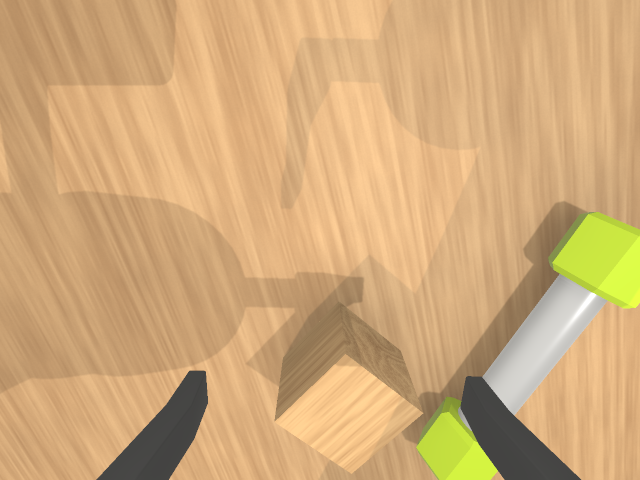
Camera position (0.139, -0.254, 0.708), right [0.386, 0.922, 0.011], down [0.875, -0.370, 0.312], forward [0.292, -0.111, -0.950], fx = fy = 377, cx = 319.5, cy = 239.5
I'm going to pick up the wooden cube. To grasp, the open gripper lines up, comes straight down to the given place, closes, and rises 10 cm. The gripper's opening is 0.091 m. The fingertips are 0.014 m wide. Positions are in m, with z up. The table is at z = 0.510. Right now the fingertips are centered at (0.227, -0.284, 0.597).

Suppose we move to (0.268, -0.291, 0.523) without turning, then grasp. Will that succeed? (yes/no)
yes
